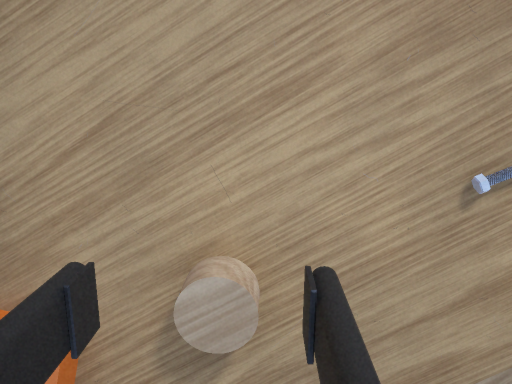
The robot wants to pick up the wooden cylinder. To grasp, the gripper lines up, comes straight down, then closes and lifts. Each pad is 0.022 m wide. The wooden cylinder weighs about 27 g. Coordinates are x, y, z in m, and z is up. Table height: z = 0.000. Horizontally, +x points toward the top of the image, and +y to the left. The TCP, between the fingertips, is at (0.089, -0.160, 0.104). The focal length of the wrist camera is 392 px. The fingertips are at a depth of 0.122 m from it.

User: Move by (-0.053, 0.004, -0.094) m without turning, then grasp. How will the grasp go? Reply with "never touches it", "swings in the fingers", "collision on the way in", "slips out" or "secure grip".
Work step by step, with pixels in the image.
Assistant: Open fingertips: (167, 298) and (278, 300)
Their height above the table: 0.010 m
Way in: clear.
The fingers overlap it by 0.018 m from their tips.
Width at the pads: 0.044 m
Once gripped, the pads press on it head-on.
Weight: about 27 g
Center of mass: (219, 302), 0.000 m horizontally from the middle of where it's gripped
The pads can hold that.
Answer: secure grip
